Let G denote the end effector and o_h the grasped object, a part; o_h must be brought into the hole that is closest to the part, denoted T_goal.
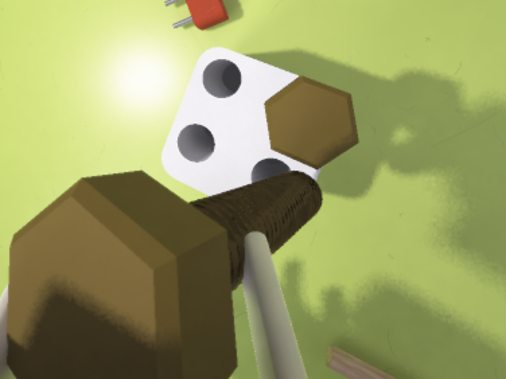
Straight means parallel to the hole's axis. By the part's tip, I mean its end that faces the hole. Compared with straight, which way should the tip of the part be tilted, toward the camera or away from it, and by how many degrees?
Toward the camera, 10°
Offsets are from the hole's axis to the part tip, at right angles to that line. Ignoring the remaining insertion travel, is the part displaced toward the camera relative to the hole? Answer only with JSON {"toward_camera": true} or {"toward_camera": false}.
{"toward_camera": true}
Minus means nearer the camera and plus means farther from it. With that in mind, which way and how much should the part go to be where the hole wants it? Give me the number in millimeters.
+3 mm
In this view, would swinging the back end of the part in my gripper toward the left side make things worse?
Yes
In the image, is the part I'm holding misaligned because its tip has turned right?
Yes
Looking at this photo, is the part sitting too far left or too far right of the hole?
It's sitting too far right.
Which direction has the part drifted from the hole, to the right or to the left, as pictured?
It has drifted to the right.
